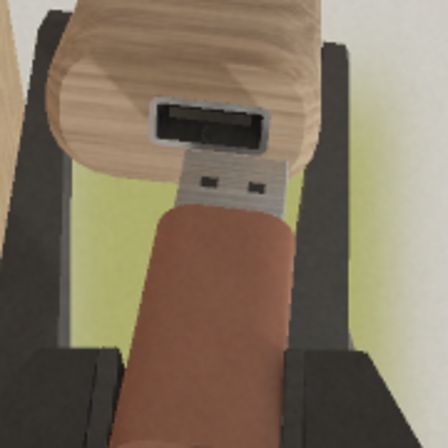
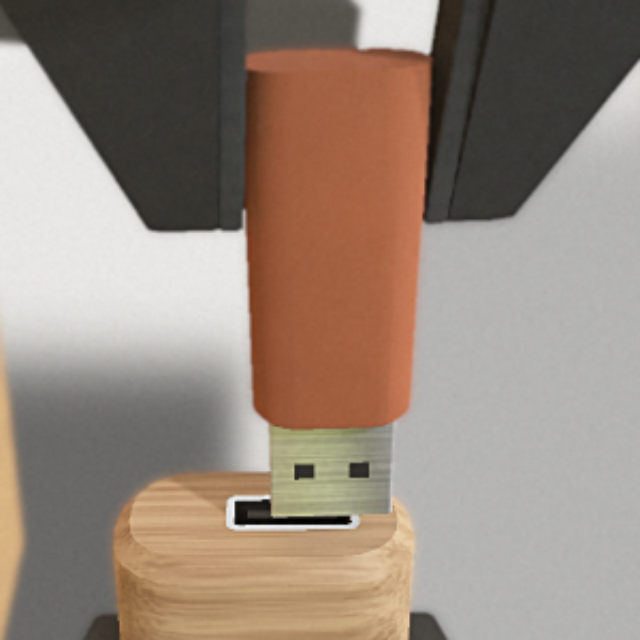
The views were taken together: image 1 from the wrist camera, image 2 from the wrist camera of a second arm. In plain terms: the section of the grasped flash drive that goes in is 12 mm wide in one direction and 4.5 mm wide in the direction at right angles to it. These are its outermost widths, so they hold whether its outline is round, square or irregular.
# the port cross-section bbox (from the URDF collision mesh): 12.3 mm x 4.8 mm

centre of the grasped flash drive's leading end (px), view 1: (236, 169)
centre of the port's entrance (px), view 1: (209, 126)
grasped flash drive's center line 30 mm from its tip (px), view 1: (207, 362)
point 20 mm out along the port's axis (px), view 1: (193, 224)
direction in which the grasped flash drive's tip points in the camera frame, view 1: [0.03, -0.64, 0.77]
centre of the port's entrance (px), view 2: (292, 512)
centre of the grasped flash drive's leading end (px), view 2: (329, 502)
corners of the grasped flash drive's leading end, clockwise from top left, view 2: (270, 490), (385, 487), (391, 515), (270, 518)
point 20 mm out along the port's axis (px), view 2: (293, 338)
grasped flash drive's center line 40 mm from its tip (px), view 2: (333, 105)
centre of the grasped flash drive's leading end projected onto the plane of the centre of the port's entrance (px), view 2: (328, 530)
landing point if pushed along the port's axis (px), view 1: (237, 154)
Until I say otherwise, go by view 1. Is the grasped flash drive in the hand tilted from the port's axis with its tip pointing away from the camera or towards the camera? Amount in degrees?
towards, 6 deg
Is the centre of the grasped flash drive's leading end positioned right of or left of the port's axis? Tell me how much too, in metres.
right, 0.0038 m
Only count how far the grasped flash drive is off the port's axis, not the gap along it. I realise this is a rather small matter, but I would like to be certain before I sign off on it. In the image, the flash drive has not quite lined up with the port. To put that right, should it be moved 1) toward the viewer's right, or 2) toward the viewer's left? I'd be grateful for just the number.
2
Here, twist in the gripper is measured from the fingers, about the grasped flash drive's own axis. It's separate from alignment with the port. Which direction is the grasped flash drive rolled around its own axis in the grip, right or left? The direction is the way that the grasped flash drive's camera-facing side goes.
right
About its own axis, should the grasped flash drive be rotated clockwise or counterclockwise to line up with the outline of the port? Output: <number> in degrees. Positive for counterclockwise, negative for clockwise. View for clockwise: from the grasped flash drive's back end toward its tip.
0
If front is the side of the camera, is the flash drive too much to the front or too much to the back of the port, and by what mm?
Too much to the back, 3.2 mm.
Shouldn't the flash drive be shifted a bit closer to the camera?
Yes
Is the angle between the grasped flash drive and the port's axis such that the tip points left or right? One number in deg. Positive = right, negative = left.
1
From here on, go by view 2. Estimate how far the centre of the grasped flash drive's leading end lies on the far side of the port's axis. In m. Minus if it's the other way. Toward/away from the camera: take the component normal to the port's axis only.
-0.0031
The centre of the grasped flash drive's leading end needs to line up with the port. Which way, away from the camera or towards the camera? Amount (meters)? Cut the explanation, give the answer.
away, 0.0031 m
